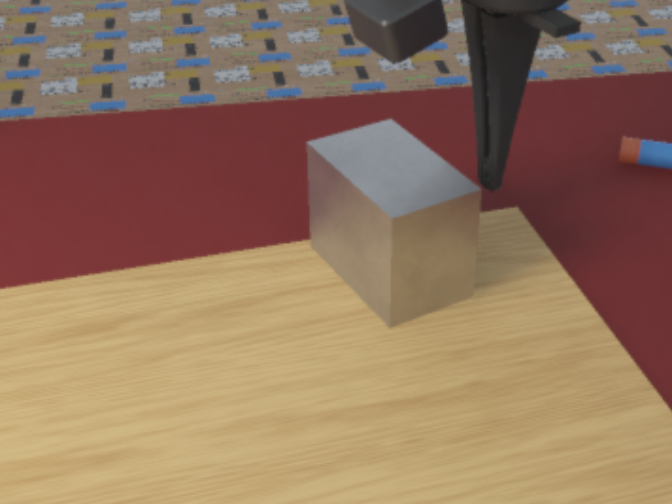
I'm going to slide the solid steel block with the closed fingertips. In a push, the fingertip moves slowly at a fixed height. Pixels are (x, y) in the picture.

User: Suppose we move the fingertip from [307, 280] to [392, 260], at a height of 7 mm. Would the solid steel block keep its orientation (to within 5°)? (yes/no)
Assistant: yes
